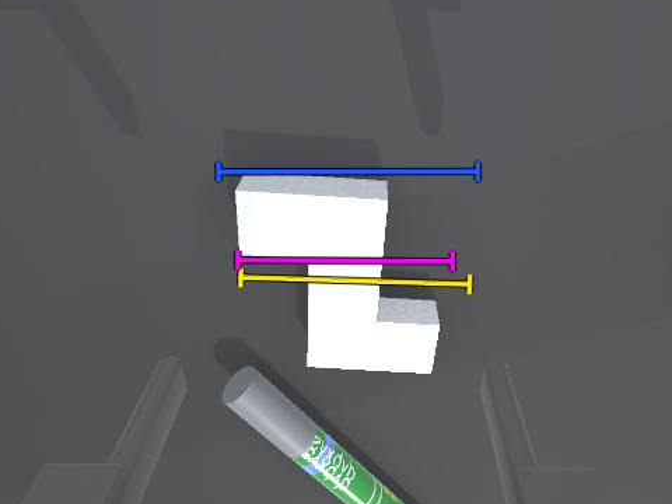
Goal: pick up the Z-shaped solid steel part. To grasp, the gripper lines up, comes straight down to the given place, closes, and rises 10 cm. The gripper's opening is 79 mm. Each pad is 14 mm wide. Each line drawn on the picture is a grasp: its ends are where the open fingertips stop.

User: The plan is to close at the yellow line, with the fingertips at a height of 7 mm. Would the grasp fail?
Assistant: No.
